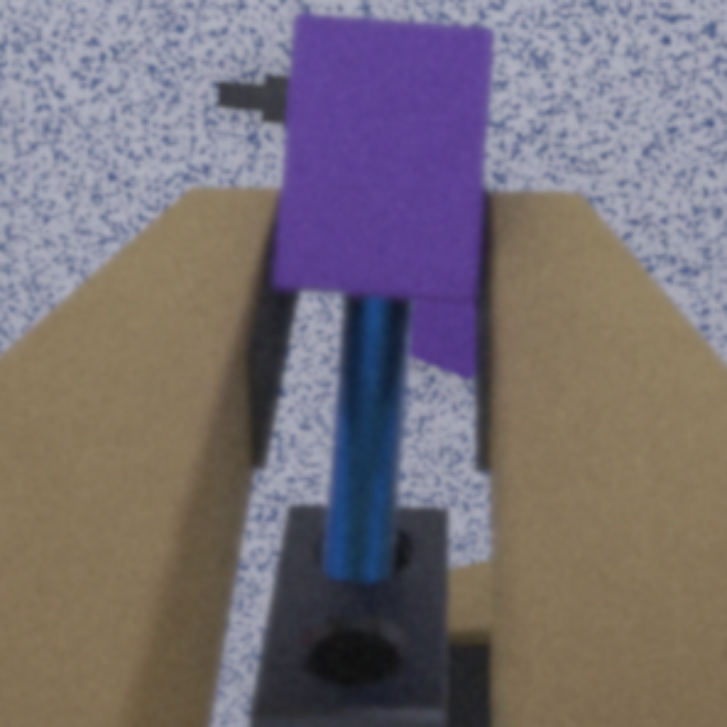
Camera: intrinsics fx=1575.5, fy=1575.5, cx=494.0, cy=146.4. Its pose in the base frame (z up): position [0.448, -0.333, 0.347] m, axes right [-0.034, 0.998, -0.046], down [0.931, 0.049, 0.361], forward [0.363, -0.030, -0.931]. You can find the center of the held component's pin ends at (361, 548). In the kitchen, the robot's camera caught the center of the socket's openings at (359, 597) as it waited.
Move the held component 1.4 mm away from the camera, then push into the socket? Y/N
No. That move goes the wrong way. Swing the held component's rear end 4° left and 19° towards the camera, pivoting on its tip. Shift the held component 1.4 mm towards the camera. Then guide it straight in.
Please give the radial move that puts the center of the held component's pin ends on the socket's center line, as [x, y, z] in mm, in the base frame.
[0.0, 0.0, 1.4]
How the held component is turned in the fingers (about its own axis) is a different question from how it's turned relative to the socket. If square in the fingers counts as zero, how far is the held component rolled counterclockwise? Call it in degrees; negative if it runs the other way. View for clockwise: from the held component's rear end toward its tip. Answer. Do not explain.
1
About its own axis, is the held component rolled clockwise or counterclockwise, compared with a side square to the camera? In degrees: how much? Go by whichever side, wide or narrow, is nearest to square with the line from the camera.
2° clockwise
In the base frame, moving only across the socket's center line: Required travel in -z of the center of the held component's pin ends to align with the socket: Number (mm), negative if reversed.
-1.4
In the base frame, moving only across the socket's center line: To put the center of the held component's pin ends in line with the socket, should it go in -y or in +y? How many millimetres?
0.0 mm
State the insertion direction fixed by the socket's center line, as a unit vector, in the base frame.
[1.00, 0.00, 0.03]
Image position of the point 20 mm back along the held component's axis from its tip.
(381, 273)
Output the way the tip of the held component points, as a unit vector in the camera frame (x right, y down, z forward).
[-0.07, 1.00, 0.01]
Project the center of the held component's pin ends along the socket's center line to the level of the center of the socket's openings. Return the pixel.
(361, 585)
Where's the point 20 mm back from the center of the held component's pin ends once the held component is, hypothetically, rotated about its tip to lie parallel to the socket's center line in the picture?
(364, 297)
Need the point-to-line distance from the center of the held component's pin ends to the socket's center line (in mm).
1.4
